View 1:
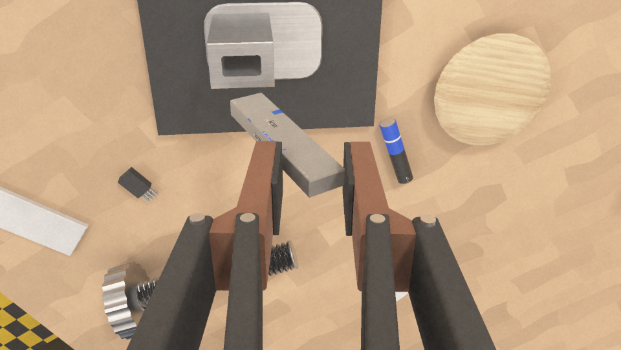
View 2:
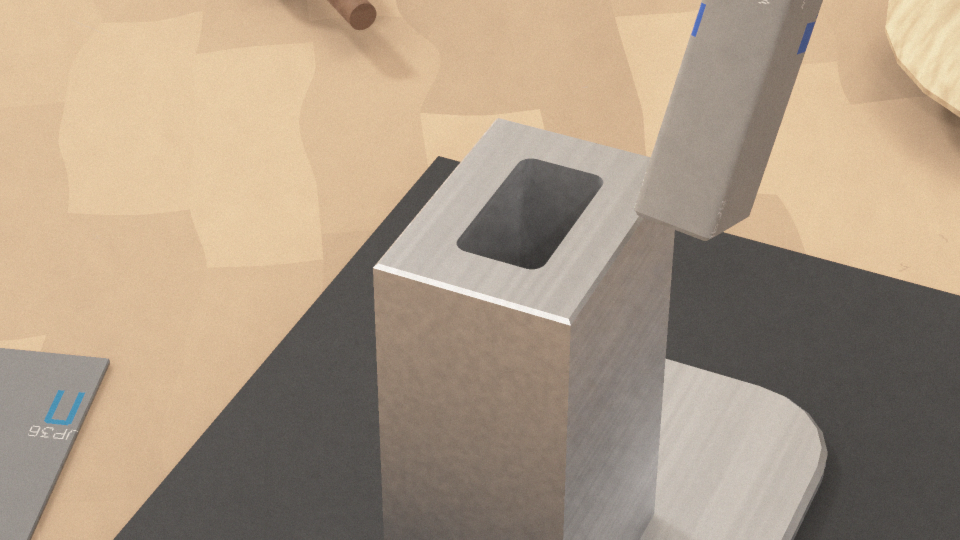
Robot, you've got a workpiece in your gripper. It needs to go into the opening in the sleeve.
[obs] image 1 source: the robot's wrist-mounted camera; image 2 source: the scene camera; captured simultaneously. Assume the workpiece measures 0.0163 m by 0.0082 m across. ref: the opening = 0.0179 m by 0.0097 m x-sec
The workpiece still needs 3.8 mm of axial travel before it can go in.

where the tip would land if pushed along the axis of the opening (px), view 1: [246, 100]
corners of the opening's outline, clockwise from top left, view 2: [523, 155], [607, 177], [539, 272], [451, 247]

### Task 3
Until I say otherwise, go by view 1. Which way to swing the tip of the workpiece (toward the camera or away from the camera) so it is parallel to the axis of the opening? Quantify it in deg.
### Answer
away, 5°

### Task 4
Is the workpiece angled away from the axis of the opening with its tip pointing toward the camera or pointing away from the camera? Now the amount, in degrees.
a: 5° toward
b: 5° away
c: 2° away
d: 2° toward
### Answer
a
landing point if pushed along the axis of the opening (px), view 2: [689, 247]
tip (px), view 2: [691, 216]
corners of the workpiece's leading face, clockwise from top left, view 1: [230, 100], [260, 93], [261, 106], [231, 114]

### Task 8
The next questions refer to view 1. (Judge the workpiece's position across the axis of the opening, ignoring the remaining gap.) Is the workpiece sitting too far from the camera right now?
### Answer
Yes

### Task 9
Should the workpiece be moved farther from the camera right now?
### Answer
No
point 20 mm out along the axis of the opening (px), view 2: [534, 44]

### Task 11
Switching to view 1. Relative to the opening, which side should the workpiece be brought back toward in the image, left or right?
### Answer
Left

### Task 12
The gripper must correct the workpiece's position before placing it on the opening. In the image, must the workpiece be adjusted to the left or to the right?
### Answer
To the left
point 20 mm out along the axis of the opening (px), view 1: [241, 81]
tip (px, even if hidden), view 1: [246, 103]
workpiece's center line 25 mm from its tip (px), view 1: [271, 128]
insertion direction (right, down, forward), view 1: [-0.10, -0.51, 0.86]
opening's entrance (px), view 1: [241, 66]
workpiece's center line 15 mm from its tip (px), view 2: [739, 73]
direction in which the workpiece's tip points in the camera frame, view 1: [-0.52, -0.52, 0.67]

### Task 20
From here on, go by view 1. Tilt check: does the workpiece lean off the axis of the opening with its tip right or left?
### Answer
left

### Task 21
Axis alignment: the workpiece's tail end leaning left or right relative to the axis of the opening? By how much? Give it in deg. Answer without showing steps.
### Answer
right, 26°
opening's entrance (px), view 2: [531, 211]
